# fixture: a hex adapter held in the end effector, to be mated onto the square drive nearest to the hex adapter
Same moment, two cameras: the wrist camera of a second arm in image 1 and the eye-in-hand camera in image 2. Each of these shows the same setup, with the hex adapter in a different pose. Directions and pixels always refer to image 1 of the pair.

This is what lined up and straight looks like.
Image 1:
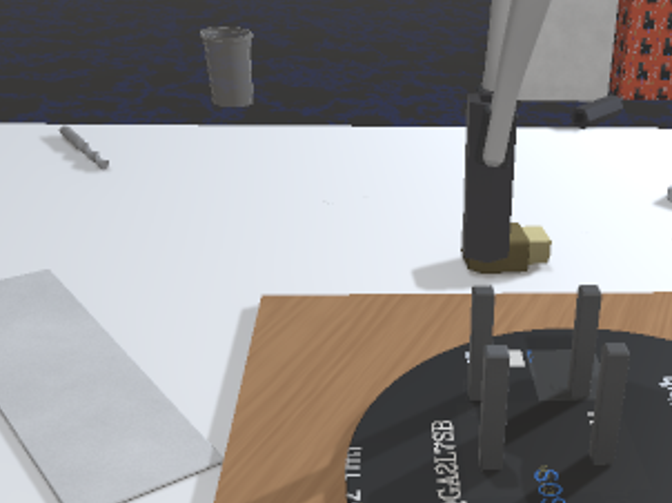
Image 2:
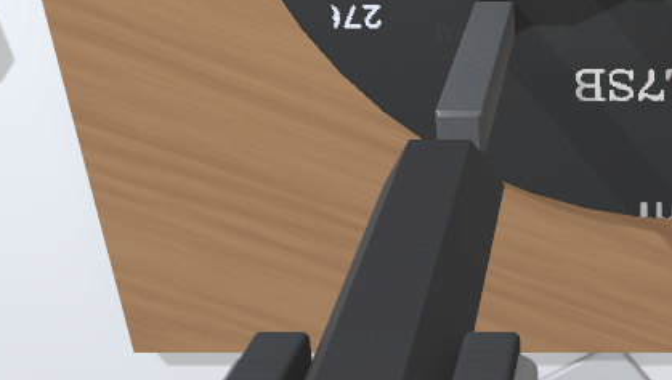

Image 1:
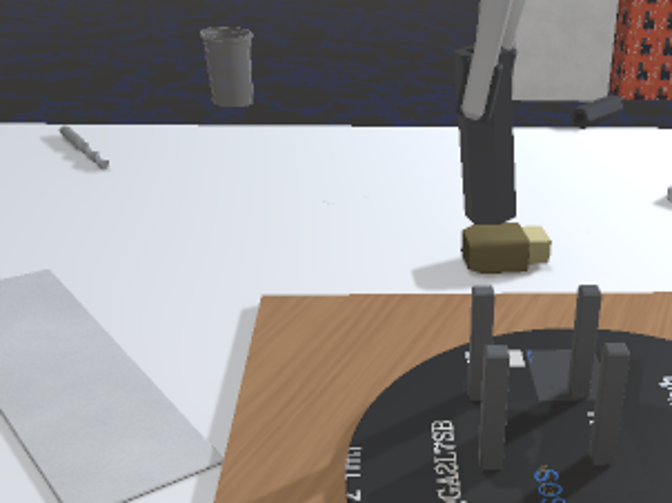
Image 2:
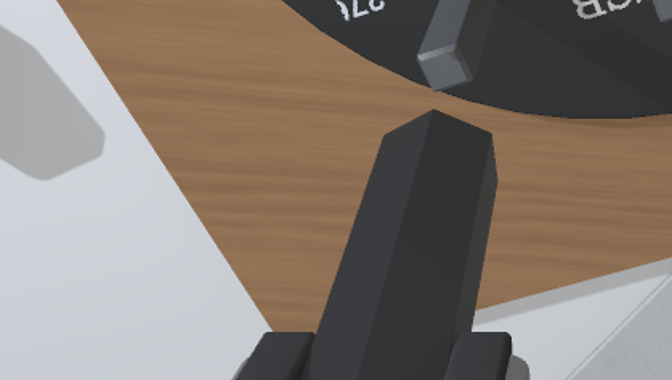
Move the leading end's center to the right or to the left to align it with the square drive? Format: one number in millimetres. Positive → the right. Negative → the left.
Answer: -1.1

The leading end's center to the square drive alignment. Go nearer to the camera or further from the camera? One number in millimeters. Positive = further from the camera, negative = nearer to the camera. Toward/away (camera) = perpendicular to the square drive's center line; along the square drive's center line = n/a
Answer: 4.4

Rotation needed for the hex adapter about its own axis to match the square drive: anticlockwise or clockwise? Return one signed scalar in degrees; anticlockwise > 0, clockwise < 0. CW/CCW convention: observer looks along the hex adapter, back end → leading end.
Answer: -13

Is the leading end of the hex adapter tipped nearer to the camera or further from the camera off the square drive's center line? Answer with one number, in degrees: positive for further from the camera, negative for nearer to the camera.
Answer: -1

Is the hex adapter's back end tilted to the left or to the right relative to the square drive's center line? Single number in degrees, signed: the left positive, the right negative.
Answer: 6
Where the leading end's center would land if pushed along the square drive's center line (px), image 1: (486, 296)

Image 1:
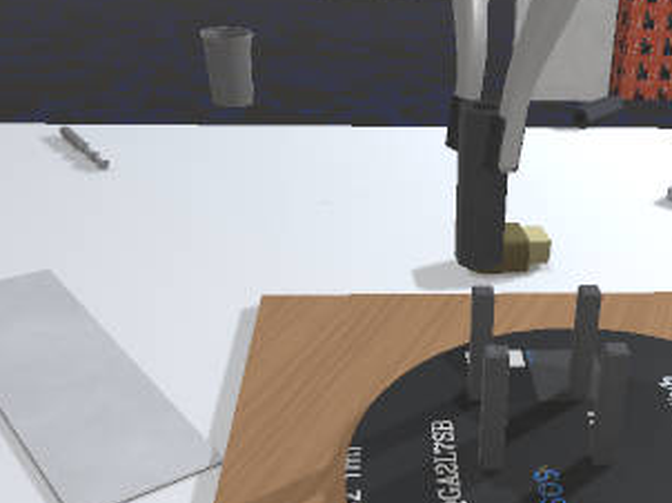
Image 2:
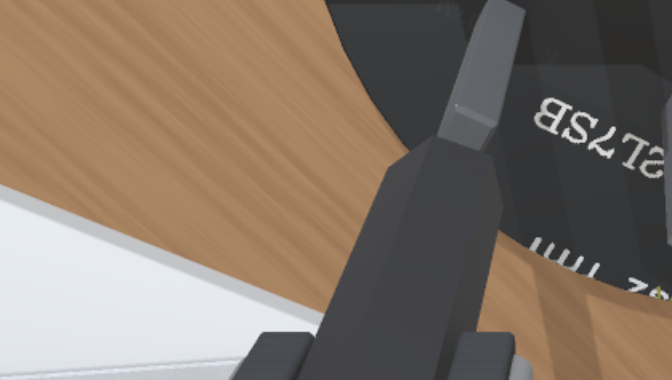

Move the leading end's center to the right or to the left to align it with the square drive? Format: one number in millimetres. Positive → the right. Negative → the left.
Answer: 1.9

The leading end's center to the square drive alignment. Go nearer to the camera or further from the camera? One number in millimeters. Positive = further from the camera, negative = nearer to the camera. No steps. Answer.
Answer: 0.1

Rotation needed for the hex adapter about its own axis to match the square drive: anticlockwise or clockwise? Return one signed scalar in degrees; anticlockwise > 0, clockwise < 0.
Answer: -6

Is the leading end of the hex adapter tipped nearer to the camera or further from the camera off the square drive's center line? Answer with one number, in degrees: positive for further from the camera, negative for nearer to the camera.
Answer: -1

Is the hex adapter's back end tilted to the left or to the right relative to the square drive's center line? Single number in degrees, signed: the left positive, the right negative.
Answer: 0
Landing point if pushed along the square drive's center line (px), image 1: (477, 289)
